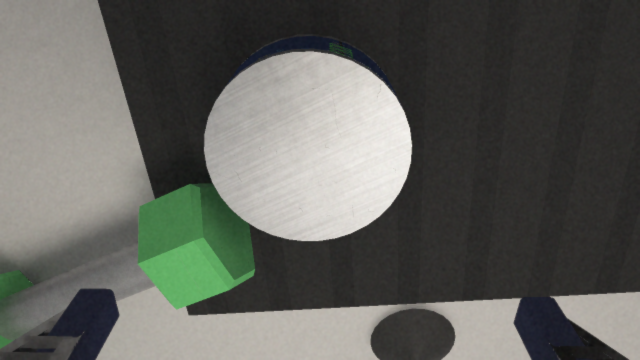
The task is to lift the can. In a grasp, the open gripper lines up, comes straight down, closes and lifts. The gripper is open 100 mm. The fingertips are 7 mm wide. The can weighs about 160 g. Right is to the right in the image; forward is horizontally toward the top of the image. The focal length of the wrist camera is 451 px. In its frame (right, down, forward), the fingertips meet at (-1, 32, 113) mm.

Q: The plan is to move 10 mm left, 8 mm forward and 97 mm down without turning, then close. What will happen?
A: It's held firmly, and lifts cleanly.
